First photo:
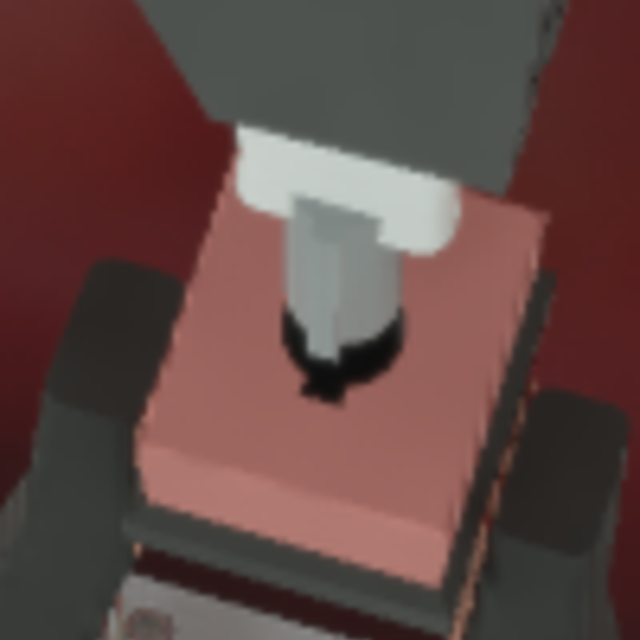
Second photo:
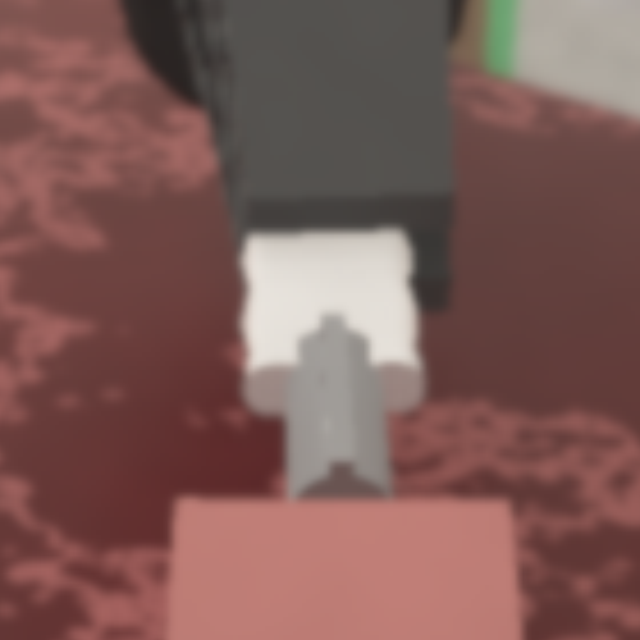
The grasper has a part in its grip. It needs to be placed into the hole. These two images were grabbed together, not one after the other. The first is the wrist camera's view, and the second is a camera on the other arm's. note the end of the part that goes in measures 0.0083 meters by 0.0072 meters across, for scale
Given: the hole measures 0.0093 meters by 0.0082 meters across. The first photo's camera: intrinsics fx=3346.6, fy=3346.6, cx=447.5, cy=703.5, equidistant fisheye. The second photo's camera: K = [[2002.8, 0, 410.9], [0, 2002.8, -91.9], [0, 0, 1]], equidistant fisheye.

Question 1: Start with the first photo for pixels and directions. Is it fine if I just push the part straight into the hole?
Not yet. Swing the part's tail end 8° nearer to the camera, pivoting on its leading end. Then slide it straight in.
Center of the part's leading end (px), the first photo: [343, 292]
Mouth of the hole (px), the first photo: [343, 327]
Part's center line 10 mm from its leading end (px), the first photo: [346, 221]
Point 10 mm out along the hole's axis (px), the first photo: [345, 280]
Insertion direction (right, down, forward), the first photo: [-0.04, 0.18, 0.98]
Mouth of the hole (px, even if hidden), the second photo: [342, 606]
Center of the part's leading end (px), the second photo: [341, 510]
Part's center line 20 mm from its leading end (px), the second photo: [331, 335]
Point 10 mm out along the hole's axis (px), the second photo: [341, 492]
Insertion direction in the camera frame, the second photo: [0.03, 0.55, -0.84]
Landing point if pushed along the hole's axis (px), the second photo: [342, 604]
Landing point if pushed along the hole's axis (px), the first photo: [342, 330]
